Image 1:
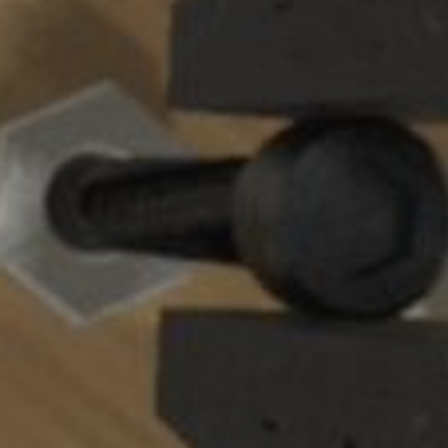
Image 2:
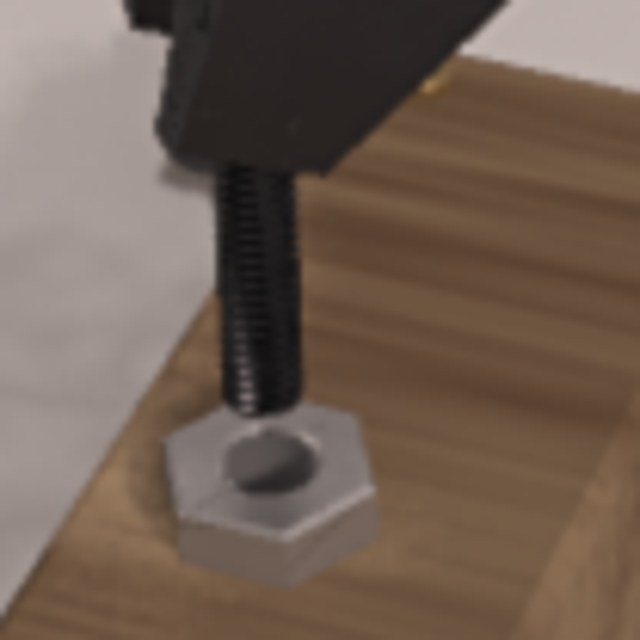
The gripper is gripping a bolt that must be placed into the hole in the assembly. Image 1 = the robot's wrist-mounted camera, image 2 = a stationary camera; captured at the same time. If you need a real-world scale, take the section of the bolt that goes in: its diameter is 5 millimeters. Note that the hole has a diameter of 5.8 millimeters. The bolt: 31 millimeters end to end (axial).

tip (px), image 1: (120, 204)
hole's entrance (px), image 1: (97, 203)
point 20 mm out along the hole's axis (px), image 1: (221, 208)
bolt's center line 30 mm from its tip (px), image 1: (360, 218)
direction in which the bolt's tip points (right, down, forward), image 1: [-0.17, 0.04, 0.98]
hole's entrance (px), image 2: (269, 459)
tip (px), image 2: (262, 394)
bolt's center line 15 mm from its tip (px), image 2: (255, 195)
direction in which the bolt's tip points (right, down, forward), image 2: [0.02, 0.80, 0.60]
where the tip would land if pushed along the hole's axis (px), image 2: (265, 460)
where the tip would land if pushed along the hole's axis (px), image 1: (93, 203)
